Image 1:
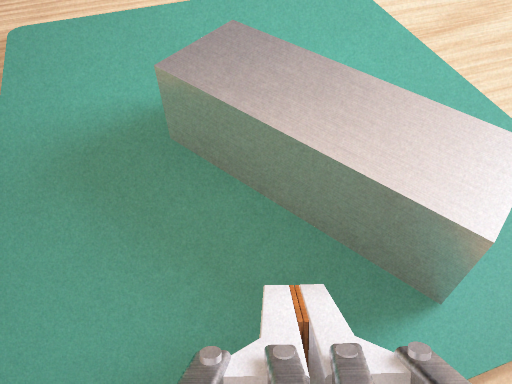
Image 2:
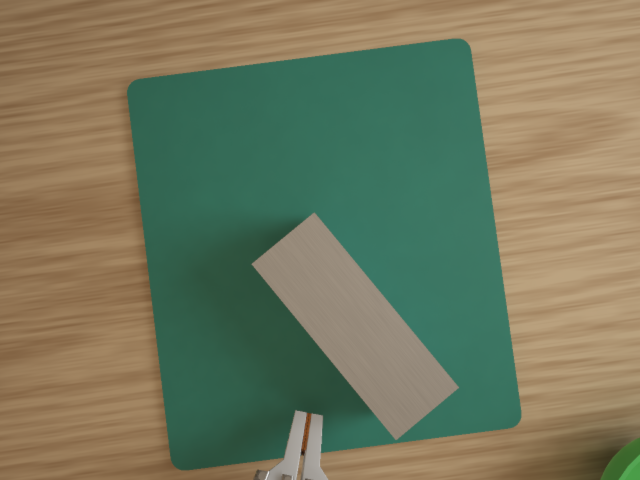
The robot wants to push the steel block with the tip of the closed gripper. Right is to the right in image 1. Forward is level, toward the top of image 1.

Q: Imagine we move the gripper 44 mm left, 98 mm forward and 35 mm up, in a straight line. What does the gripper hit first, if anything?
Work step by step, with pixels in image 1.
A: Path of the gripper's tip: (293, 310) to (176, 41)
Height above the table: 15 mm to 49 mm
After 74 mm, a finger hits the steel block at (234, 107).
Answer: The steel block

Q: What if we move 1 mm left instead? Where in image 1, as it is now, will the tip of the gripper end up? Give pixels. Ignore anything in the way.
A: (291, 310)

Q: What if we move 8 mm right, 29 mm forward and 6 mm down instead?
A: (308, 241)
